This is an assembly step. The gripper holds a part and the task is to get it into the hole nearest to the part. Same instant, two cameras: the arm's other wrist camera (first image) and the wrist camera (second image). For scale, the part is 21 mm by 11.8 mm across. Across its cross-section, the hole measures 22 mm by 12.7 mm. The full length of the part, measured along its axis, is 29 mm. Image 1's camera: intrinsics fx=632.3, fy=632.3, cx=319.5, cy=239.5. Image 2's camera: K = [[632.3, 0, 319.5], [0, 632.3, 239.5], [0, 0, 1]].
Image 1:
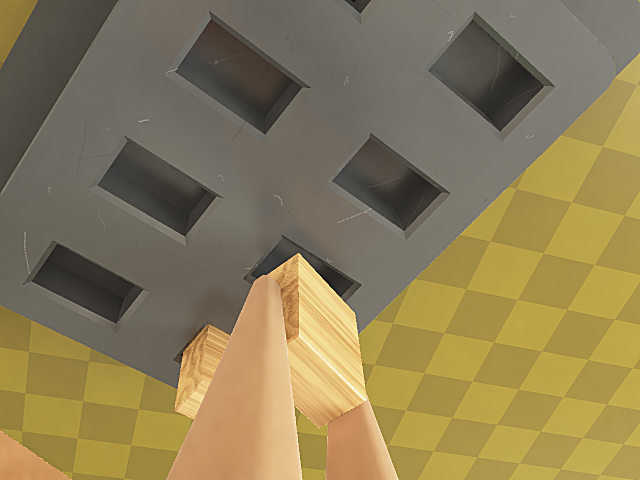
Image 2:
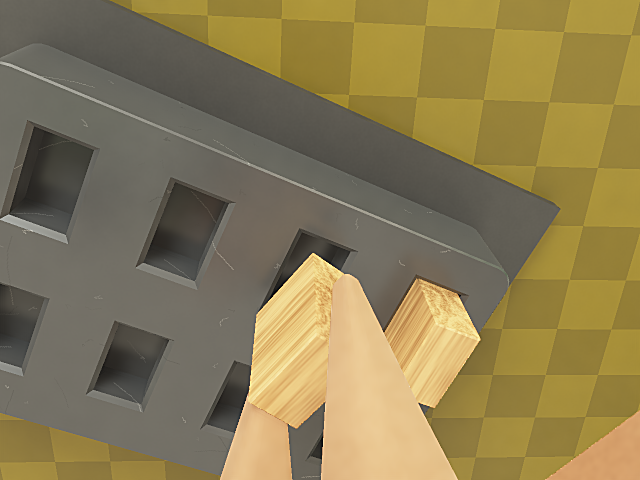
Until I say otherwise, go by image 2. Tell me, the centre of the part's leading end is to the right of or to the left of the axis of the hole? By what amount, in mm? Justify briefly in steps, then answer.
Leading end at [304, 296], hole at [307, 282]
Gap along the axis ≈ 7.2 mm
Pushed straight in, it lands at [303, 281]
Its miss has a component of 4.3 px to the left
Scale that way ≈ 4.17 px/mm
Offset = 4.3 / 4.17 = 1.0 mm
Answer: Left, 1.0 mm

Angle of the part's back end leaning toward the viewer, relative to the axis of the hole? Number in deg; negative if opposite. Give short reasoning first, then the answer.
Leading end at [304, 296]
20 mm back along its center line: [305, 352]
If it were straight, that would be at [308, 347]
The difference has a component of 4.5 px away from the viewer
At about 4.1 px/mm, that's 4.5 / 4.1 = 1.1 mm
Its back end leans asin(1.1 / 20) = 3° that way, so its leading end points toward the viewer
Answer: -3

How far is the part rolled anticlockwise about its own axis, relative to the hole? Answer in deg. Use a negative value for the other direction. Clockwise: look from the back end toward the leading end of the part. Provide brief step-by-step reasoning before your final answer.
Across its leading end, its midline runs from [284, 283] to [324, 309]
Matched to the hole, that would run from [280, 287] to [327, 305]
So it's rolled about 14° clockwise
Answer: -14
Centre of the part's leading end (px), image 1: [307, 296]
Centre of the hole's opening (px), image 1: [303, 282]
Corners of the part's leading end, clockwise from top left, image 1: [257, 280], [298, 251], [354, 312], [315, 337]
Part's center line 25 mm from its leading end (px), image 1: [309, 368]
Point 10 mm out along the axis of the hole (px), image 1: [305, 307]
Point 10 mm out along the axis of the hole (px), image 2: [309, 303]
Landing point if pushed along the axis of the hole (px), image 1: [305, 278]

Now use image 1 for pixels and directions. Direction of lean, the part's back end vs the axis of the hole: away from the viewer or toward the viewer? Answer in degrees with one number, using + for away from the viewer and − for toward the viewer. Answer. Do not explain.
-3

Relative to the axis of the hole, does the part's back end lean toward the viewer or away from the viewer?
Toward

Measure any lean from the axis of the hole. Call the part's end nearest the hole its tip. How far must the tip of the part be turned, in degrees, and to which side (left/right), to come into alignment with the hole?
3 degrees, left

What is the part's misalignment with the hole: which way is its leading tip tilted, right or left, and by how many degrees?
Right, 3 degrees

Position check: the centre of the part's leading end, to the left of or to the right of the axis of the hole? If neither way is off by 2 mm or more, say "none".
none
